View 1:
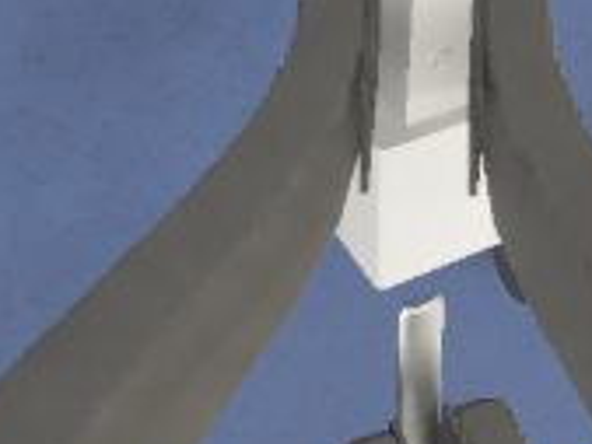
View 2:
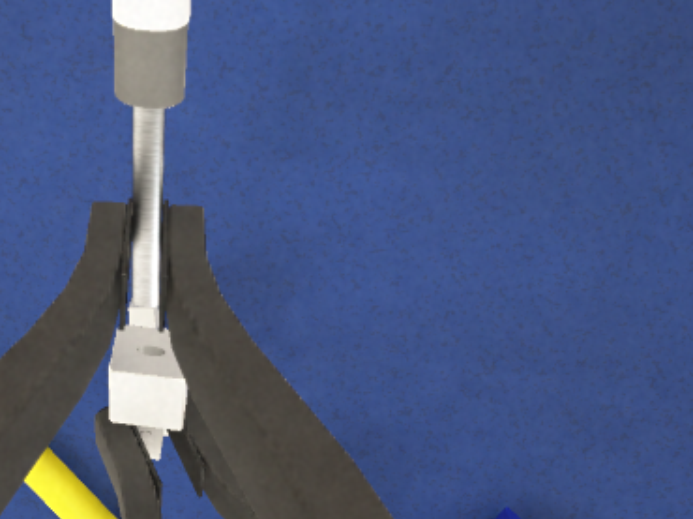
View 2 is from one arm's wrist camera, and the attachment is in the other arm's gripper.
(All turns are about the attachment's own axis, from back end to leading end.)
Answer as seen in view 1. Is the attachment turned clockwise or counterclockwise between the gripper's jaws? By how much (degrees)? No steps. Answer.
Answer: Counterclockwise, 31°
